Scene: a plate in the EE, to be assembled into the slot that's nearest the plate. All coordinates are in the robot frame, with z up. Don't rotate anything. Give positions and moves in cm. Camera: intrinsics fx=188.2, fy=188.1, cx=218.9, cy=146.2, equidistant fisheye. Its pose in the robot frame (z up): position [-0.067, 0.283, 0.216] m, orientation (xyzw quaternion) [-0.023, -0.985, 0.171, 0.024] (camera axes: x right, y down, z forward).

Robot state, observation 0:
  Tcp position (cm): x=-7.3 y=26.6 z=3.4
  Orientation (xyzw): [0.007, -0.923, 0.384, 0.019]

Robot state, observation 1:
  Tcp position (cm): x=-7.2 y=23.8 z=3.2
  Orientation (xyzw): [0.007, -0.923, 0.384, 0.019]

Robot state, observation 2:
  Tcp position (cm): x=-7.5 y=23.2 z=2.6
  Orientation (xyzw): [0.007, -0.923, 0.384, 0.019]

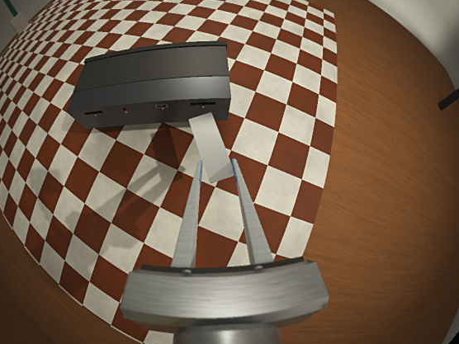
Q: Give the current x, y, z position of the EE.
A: x=-7.5 y=23.2 z=2.6

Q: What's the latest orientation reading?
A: [0.007, -0.923, 0.384, 0.019]
